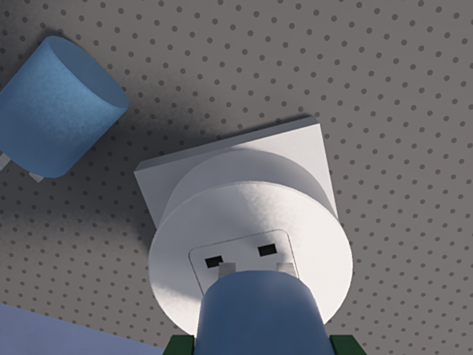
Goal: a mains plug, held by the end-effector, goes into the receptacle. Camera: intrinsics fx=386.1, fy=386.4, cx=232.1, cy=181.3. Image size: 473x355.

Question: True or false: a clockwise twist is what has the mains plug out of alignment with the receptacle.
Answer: True

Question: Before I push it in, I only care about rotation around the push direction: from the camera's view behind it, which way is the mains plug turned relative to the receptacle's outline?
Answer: Clockwise

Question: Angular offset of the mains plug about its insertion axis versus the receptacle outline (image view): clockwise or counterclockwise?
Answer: clockwise

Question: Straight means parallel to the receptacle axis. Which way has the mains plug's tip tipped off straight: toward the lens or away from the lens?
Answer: Away from the lens, by 6°.

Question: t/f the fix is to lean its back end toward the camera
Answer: false

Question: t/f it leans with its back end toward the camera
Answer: true

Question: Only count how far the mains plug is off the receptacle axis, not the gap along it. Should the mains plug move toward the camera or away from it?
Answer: toward

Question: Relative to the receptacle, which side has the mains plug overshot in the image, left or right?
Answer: Right

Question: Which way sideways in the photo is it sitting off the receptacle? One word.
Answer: right
